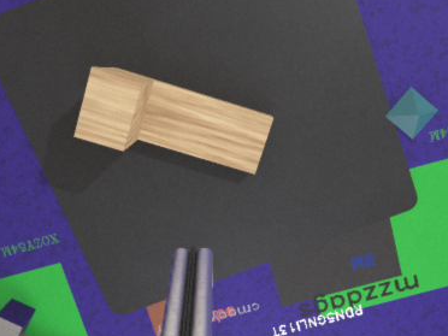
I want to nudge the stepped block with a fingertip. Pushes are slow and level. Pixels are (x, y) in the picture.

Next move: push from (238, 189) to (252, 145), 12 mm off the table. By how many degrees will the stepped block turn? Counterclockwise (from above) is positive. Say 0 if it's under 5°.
15
